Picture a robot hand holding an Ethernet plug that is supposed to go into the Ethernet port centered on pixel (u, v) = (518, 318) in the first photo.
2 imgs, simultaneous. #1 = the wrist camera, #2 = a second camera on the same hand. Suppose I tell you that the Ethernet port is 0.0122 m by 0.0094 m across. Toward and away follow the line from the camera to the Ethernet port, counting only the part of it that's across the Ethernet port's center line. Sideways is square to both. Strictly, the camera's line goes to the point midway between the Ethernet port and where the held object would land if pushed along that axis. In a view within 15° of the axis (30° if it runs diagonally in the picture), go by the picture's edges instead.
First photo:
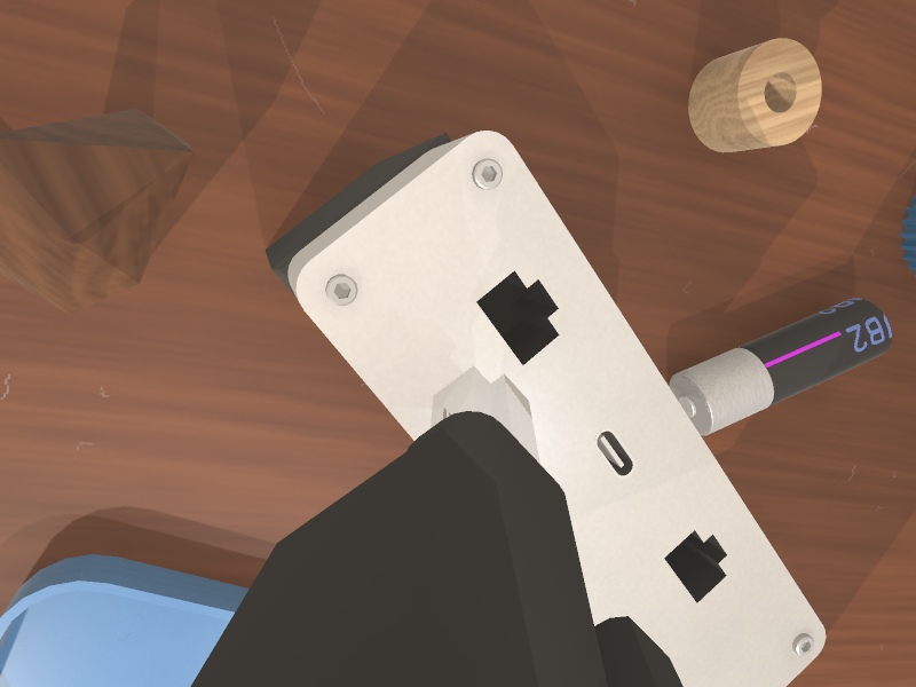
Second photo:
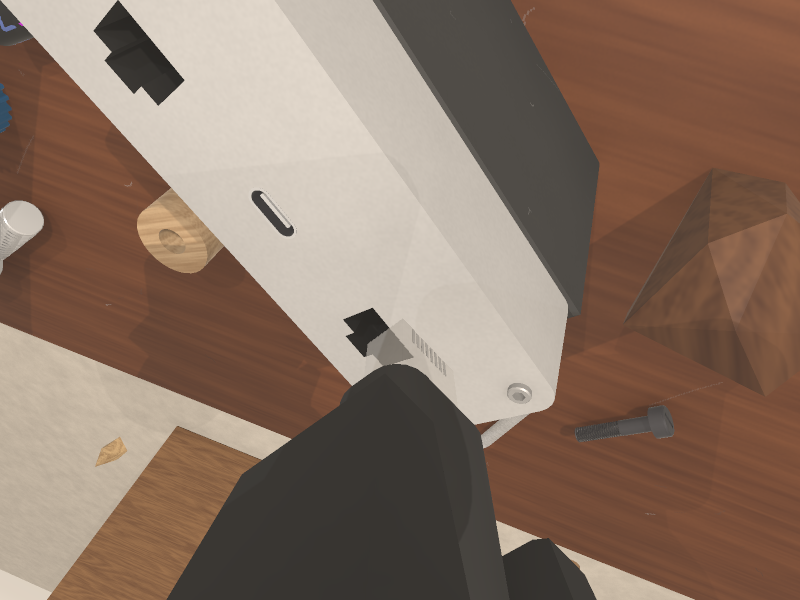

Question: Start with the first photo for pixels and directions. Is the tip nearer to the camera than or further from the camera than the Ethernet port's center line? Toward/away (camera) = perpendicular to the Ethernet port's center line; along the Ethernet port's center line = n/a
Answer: nearer
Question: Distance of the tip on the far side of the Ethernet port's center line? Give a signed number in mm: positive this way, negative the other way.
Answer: -3
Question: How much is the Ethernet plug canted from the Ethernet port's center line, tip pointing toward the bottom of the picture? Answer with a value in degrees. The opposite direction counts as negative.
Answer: -21
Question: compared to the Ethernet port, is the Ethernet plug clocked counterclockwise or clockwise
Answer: counterclockwise
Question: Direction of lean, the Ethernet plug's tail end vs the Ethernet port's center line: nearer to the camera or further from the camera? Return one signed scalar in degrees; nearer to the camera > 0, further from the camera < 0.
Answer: 7
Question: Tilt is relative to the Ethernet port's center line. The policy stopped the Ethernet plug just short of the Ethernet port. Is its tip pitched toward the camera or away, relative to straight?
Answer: Its tip is pitched away from the camera.
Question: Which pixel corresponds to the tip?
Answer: [482, 410]
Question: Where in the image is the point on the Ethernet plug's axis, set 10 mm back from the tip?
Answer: [484, 455]
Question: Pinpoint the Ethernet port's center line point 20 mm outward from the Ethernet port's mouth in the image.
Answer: [583, 343]
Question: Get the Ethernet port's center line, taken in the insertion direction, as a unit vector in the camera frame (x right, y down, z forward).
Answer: [-0.29, -0.18, 0.94]
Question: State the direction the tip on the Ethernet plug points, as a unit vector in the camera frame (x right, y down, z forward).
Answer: [0.01, -0.42, 0.91]
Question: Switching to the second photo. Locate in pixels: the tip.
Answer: [411, 356]
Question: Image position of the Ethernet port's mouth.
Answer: [378, 338]
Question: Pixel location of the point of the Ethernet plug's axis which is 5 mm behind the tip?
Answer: [411, 376]
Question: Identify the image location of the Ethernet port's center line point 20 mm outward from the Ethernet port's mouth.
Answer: [334, 427]
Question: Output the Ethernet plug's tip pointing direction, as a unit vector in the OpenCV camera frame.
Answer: [0.01, -0.46, 0.89]
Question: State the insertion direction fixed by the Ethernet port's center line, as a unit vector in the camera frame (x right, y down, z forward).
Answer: [0.31, -0.62, 0.72]
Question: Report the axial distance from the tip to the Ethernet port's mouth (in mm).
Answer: 11 mm
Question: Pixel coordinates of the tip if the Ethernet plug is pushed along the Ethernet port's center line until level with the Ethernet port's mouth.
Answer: [431, 307]
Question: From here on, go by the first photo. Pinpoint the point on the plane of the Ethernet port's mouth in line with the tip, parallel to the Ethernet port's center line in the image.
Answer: [457, 388]
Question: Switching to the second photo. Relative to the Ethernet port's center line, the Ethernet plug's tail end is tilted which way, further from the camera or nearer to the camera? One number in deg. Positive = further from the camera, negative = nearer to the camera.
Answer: -19
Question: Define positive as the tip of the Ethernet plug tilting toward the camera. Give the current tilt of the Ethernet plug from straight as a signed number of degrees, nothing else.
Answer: -19
